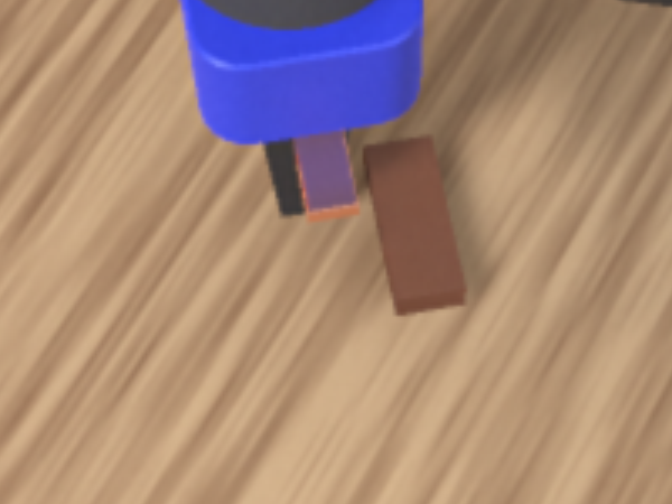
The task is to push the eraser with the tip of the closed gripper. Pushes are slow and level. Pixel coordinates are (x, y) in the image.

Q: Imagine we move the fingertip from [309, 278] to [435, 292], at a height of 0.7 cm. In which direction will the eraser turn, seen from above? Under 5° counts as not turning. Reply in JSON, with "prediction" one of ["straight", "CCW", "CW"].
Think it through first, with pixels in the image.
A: In the image, it goes mostly right.
The center of mass is at [413, 224].
The push's line passes below the center of mass.
Pushing right, below the center of mass, turns it counterclockwise.
Answer: {"prediction": "CCW"}
